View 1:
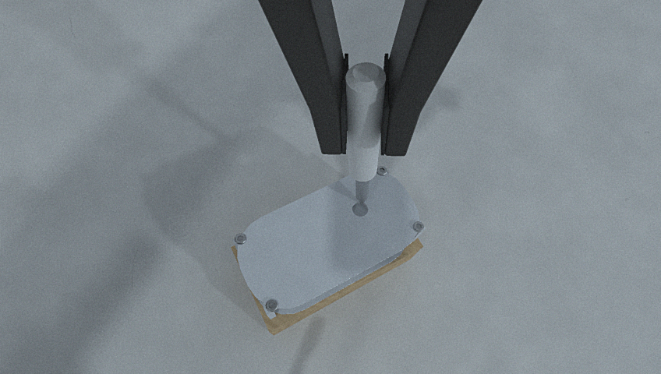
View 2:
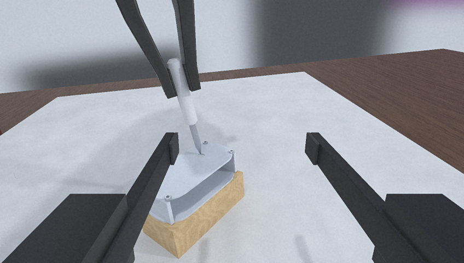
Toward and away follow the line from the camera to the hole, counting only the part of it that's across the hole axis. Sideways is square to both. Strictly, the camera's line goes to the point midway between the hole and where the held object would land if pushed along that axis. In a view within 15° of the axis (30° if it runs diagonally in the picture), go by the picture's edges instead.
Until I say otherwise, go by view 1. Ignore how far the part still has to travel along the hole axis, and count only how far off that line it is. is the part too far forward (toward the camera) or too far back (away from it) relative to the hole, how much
too far back, 3 mm

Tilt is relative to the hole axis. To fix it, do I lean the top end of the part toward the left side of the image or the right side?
Right side

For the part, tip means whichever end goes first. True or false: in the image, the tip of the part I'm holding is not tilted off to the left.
True
